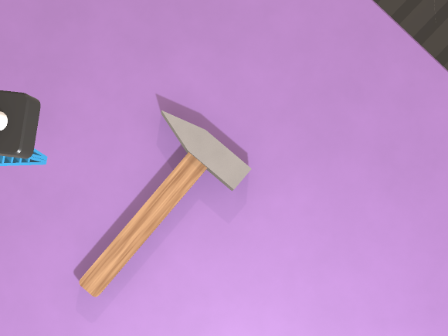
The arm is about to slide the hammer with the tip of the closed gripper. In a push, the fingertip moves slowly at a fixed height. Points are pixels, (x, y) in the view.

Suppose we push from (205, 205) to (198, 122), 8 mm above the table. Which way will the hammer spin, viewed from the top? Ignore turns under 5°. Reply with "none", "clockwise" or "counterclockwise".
clockwise
